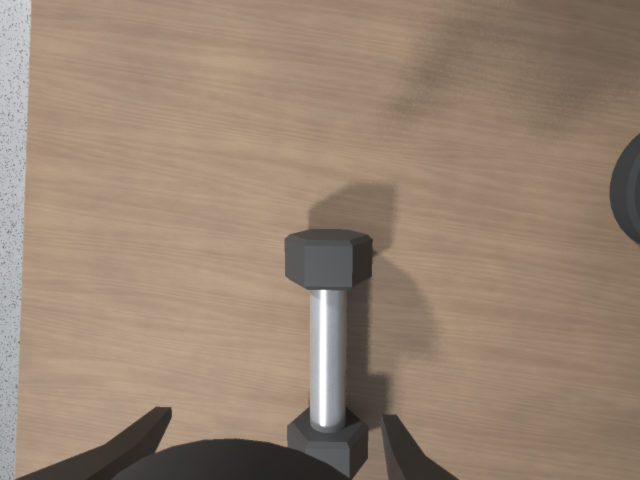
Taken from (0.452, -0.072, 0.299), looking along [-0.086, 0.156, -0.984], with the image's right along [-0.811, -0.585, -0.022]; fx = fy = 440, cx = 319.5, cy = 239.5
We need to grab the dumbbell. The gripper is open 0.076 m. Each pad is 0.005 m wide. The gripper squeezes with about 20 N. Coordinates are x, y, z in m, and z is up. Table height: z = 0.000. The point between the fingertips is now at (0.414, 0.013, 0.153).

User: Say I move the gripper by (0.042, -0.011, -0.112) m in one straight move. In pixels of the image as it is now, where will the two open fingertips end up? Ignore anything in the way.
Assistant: (188, 256) and (314, 260)

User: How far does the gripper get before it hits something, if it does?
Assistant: About 0.112 m

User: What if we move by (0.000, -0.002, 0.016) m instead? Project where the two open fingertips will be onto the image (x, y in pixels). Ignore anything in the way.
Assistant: (158, 433) and (390, 441)

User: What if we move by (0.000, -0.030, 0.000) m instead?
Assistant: (217, 349) and (432, 356)

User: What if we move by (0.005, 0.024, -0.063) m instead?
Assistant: (180, 372) and (329, 377)

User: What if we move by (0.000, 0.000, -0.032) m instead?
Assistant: (197, 370) and (372, 376)

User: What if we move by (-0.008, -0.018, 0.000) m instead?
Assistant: (217, 386) and (429, 393)

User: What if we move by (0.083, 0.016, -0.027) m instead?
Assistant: (5, 293) and (188, 298)
